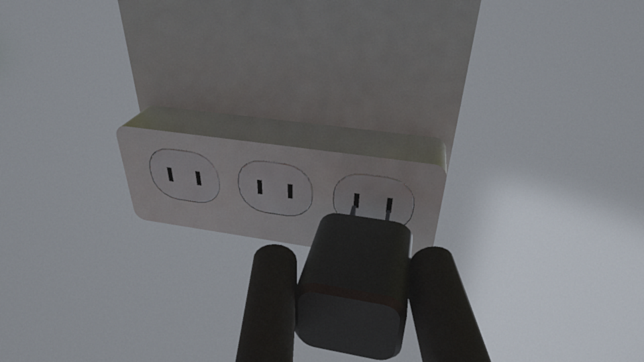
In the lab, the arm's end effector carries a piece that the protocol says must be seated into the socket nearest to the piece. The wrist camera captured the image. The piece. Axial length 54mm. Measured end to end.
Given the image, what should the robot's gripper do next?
It's lined up and straight, so guide it straight in.
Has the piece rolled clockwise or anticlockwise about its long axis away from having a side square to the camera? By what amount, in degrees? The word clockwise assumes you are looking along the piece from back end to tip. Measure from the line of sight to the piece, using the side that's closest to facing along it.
5.1° anticlockwise
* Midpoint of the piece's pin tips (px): [370, 214]
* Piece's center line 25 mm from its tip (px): [361, 258]
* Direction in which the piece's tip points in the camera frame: [0.22, -0.51, 0.83]
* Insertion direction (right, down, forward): [0.22, -0.51, 0.83]
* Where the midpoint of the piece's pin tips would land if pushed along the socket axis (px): [372, 203]
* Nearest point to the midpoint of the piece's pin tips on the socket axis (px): [370, 213]
